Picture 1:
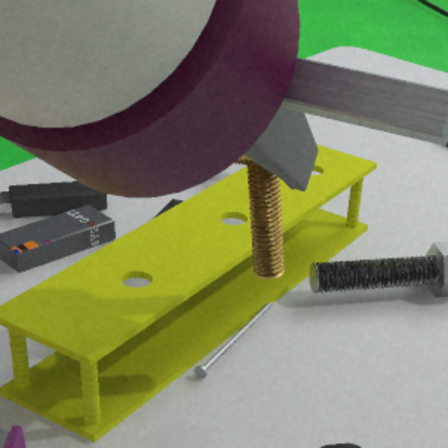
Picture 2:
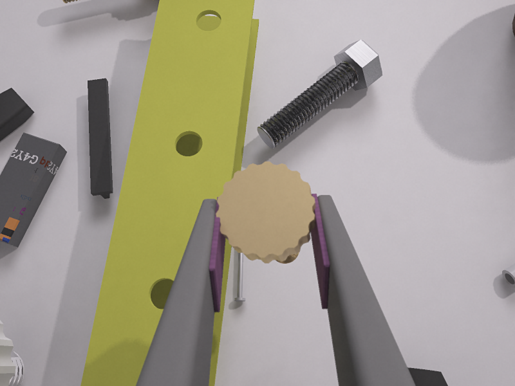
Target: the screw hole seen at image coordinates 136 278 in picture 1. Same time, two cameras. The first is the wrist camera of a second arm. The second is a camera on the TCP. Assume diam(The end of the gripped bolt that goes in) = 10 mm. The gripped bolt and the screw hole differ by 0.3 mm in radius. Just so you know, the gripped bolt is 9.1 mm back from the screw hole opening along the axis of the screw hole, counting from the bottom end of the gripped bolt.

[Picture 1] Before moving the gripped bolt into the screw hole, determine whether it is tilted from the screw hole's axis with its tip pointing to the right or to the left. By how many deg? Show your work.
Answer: Tip at (269, 272)
30 mm back along its center line: (264, 182)
If it were straight, that would be at (275, 184)
The difference has a component of 11.4 px to the left
At about 3.34 px/mm, that's 11.4 / 3.34 = 3.4 mm
Its tail end leans asin(3.4 / 30) = 7° that way, so its tip points to the right
Final answer: right, 7°
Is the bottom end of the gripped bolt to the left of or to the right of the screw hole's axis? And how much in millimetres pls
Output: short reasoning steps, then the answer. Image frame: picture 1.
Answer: Tip at (269, 272), screw hole at (136, 278)
Gap along the axis ≈ 9.1 mm
Pushed straight in, it lands at (267, 297)
Its miss has a component of 131.3 px to the right
Scale that way ≈ 3.08 px/mm
Offset = 131.3 / 3.08 = 42.6 mm
Final answer: right, 42.6 mm
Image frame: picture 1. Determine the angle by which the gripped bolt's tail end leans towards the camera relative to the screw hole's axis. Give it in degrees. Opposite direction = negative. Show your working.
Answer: Tip at (269, 272)
30 mm back along its center line: (264, 182)
If it were straight, that would be at (275, 184)
The difference has a component of 2.1 px further from the camera
At about 1.44 px/mm, that's 2.1 / 1.44 = 1.5 mm
Its tail end leans asin(1.5 / 30) = 3° that way, so its tip points nearer to the camera
Final answer: -3
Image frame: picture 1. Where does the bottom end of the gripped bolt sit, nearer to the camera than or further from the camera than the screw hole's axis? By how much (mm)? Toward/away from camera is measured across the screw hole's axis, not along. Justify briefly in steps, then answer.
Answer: Picture 1: tip at (269, 272), screw hole at (136, 278)
Picture 2: tip at (285, 249), screw hole at (164, 293)
Let g be the gap along the axis, d the offset away from picture 1's camera, and s the offset to the right in picture 1
s ≈ 42.6 mm
In picture 1 it looks 1.9 mm out along the axis: 0.86 g + 0.5 d - 0.04 s = 1.9
In picture 2 it looks -25.1 mm out along the axis: 0.25 g + 0.85 d - 0.47 s = -25.1
Solving: g = 9.2 mm, d = -8.7 mm
Final answer: nearer, 8.7 mm
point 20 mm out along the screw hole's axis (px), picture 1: (135, 223)
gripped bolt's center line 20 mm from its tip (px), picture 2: (278, 235)
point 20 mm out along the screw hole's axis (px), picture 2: (150, 284)
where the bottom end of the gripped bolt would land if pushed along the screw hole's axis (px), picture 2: (284, 255)
